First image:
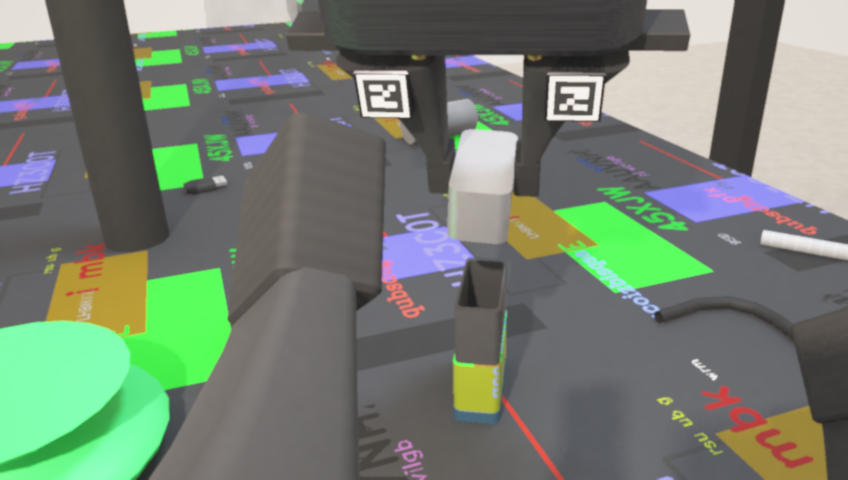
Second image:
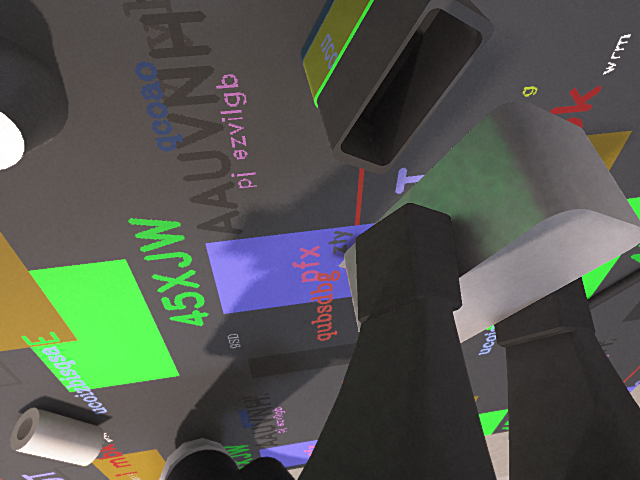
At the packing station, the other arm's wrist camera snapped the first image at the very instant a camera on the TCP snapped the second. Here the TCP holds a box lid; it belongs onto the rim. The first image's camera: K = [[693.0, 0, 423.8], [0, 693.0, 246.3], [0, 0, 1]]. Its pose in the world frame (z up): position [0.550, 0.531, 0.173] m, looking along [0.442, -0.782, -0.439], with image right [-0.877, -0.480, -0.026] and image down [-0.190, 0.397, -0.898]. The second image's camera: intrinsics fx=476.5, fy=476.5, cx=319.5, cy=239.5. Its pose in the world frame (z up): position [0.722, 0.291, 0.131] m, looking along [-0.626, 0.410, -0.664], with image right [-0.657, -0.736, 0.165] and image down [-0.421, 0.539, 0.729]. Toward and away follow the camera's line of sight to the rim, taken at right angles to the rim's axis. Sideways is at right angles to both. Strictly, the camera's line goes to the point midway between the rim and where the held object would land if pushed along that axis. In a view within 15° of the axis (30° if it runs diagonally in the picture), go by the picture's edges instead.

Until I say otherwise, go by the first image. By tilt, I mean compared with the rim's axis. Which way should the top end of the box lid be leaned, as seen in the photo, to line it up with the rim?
Left
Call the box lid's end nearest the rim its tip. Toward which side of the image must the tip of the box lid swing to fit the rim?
Right
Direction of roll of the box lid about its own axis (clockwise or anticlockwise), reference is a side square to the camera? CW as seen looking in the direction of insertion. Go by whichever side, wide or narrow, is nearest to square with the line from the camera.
clockwise
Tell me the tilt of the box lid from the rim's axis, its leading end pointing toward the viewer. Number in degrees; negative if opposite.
-9
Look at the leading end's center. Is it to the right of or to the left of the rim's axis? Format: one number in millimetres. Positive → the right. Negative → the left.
-0.5
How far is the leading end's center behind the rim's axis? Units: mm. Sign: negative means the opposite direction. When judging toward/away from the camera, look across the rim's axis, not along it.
-2.8
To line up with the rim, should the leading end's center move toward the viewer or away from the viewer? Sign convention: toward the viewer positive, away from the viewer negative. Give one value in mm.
-2.8
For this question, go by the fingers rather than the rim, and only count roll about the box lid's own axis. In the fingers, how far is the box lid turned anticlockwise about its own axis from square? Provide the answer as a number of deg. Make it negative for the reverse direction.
0
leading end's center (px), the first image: (482, 207)
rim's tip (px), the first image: (482, 282)
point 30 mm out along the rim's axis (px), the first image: (483, 215)
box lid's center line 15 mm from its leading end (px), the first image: (484, 172)
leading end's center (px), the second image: (448, 204)
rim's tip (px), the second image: (406, 97)
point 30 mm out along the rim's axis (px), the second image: (450, 178)
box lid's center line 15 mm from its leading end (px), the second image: (473, 272)
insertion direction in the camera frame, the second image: [-0.16, -0.73, 0.66]
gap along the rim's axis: 34.8 mm
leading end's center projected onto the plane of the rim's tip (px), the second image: (399, 106)
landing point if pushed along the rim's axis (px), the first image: (481, 286)
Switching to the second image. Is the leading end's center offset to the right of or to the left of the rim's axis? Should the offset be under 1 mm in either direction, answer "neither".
left
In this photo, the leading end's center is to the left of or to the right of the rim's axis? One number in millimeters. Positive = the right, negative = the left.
-2.5
